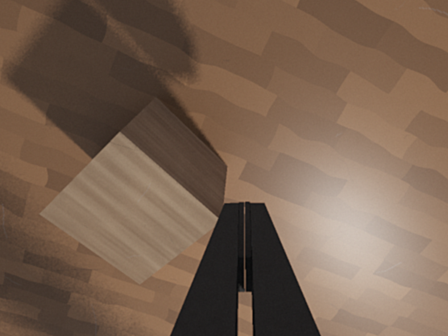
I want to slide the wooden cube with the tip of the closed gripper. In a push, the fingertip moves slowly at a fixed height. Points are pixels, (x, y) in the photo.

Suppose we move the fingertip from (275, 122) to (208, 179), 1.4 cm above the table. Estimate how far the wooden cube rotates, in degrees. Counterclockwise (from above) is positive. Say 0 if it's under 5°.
-27
